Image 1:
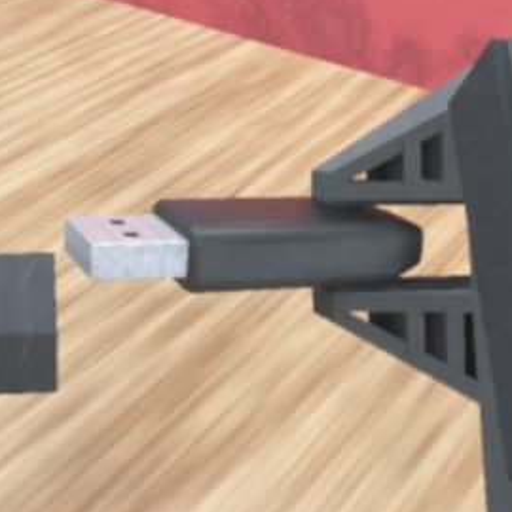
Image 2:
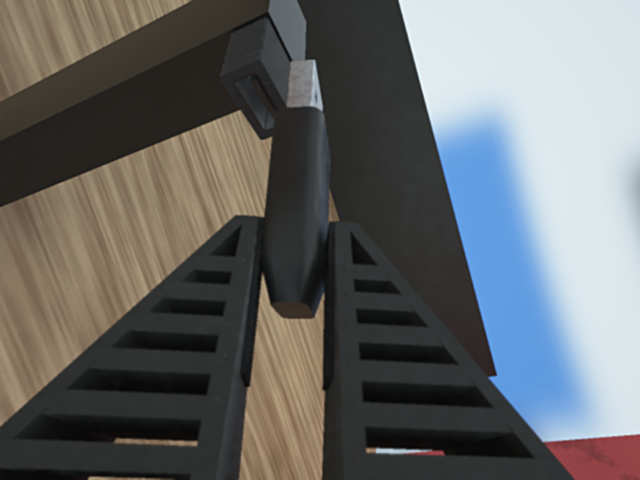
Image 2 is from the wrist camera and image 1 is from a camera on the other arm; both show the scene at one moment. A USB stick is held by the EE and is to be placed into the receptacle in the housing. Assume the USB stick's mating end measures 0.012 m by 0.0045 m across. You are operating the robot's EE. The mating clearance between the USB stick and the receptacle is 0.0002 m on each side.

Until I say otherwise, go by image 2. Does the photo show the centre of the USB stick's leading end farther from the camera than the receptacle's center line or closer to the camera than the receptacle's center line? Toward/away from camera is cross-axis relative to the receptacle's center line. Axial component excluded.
Closer

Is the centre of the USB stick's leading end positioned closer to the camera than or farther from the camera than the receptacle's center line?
Closer

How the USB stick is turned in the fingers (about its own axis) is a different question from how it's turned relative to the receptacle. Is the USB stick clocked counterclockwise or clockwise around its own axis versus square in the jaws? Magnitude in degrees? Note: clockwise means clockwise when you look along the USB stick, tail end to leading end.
12° counterclockwise

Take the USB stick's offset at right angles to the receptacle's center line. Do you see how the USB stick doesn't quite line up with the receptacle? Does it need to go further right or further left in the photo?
It needs to go further left.

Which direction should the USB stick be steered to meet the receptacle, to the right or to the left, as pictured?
It should be steered to the left.

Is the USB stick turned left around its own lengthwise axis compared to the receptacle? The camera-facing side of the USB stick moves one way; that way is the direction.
No

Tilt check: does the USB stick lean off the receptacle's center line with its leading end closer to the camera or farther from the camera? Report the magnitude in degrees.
14° closer
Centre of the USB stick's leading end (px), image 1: x=77, y=247
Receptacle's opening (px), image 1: x=56, y=319
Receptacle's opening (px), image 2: x=260, y=103
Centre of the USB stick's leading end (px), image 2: x=307, y=84
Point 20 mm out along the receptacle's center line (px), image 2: x=251, y=168
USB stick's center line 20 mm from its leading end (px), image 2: x=302, y=172
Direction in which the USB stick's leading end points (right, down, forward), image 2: [0.04, -0.92, 0.40]
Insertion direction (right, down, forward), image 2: [0.00, -0.79, 0.61]
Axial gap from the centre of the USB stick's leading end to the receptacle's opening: 2.6 mm
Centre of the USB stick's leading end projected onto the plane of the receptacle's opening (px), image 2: x=307, y=77
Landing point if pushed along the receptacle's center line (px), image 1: x=55, y=248

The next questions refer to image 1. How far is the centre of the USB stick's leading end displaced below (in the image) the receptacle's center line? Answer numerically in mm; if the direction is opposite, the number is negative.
-8.5

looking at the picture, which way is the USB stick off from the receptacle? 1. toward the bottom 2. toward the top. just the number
2
